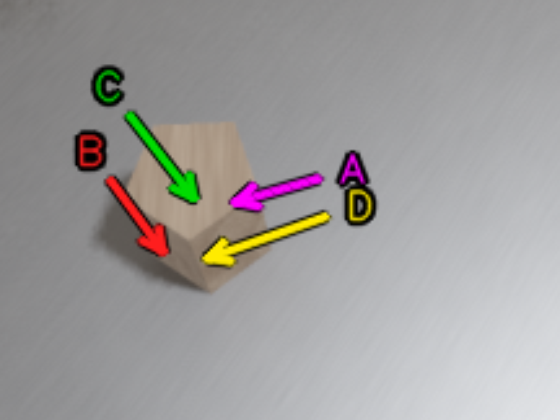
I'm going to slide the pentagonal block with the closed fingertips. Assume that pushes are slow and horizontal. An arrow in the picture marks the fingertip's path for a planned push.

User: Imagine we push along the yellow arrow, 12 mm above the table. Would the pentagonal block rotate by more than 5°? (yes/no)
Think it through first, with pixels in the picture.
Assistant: The push goes from (325, 216) to (207, 258).
In the picture, it goes mostly left.
The center of mass is at (203, 206). Projected to the push's height, it's at (207, 219).
The push's line passes below the center of mass.
Pushing left, below the center of mass, turns it clockwise.
Answer: yes
